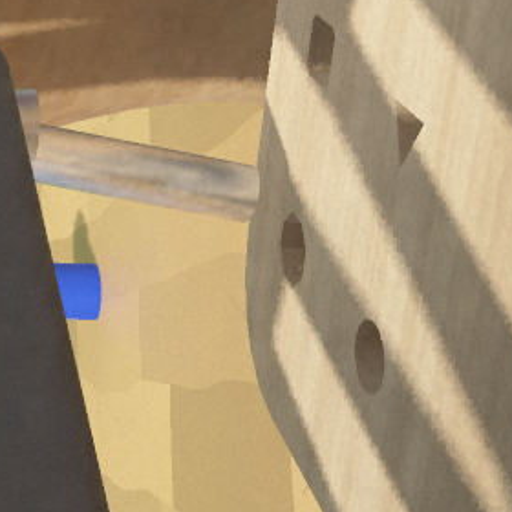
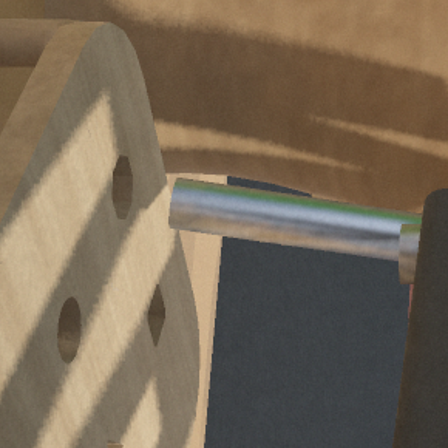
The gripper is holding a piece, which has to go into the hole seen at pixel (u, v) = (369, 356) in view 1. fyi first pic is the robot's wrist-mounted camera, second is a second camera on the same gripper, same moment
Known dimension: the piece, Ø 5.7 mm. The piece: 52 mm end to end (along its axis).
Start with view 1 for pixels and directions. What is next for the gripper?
Tilt the piece's back end 9° toward the bottom of the picture and 4° away from the viewer, pivoting on its tip. Shift the piece 14.2 mm toward the bottom of the picture and 18.4 mm toward the viewer. Then guide it straight in.
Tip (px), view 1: (247, 194)
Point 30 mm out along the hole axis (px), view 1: (7, 348)
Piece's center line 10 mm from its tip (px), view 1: (148, 174)
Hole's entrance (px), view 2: (69, 330)
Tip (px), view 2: (174, 202)
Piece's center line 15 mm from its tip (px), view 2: (309, 222)
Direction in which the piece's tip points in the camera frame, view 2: [-0.98, -0.15, -0.12]
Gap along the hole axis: 4.1 mm
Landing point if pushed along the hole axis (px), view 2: (136, 202)
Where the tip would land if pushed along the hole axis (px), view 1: (289, 195)
